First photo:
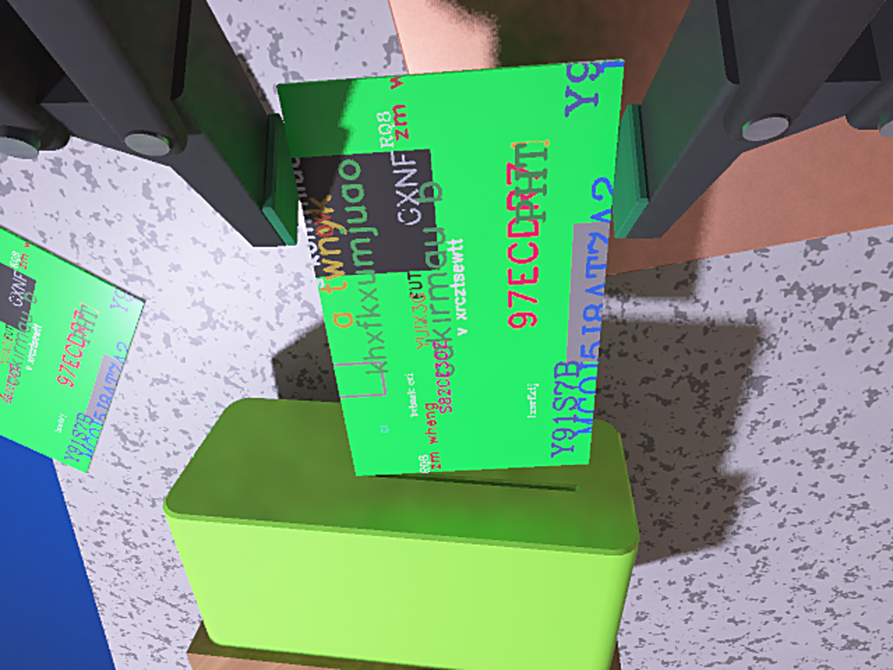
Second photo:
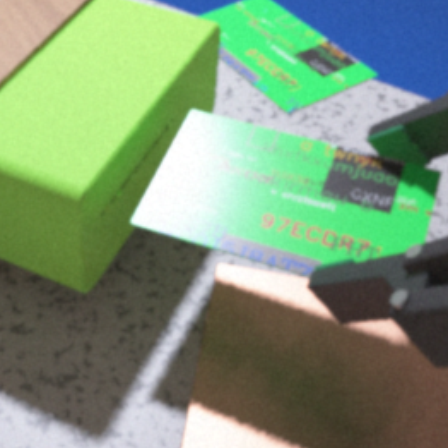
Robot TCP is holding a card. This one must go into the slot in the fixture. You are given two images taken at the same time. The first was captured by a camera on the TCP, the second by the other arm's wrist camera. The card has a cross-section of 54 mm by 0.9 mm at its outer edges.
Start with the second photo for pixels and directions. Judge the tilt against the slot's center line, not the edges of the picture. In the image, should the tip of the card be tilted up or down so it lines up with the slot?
up
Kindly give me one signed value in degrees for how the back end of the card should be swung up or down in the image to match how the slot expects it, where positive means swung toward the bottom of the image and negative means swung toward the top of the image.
+3.5°
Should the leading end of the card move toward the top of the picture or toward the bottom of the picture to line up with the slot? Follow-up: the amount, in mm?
down, 3 mm
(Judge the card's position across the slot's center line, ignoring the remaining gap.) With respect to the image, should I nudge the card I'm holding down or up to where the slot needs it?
down
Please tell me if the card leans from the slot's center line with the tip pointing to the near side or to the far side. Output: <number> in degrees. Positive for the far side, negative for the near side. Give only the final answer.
-0.7
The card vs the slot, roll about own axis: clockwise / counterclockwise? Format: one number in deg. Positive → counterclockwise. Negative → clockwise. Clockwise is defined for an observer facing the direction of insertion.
6.9
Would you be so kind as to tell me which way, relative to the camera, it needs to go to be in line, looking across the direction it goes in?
Away from the camera
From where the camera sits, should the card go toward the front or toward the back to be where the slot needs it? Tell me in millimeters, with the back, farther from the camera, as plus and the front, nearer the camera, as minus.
+6 mm
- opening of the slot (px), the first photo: (465, 479)
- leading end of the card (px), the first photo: (471, 469)
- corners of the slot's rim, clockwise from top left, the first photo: (364, 470), (571, 485), (571, 489), (363, 474)
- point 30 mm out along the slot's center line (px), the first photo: (466, 382)
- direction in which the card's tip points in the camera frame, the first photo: [0.07, 0.83, 0.56]
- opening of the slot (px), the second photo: (139, 165)
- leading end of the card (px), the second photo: (162, 163)
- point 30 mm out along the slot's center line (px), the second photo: (219, 193)
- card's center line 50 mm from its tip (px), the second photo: (309, 203)
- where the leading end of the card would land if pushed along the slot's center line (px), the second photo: (136, 154)
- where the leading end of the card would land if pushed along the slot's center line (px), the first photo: (471, 499)
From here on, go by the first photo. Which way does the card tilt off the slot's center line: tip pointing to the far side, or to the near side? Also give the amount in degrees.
far side, 1.8 deg
